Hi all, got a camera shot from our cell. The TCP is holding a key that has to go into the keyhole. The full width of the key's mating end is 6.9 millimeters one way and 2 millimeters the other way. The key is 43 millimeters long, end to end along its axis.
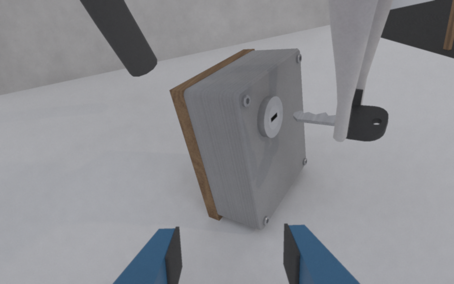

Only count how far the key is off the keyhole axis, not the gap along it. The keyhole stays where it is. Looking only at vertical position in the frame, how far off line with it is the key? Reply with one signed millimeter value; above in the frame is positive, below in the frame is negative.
+2.1 mm
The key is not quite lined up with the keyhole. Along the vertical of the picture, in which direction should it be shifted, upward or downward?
Downward
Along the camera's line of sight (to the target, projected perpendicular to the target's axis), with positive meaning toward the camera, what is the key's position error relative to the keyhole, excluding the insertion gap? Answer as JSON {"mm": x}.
{"mm": -3.4}
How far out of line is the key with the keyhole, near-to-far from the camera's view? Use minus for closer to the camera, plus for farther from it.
+3.4 mm
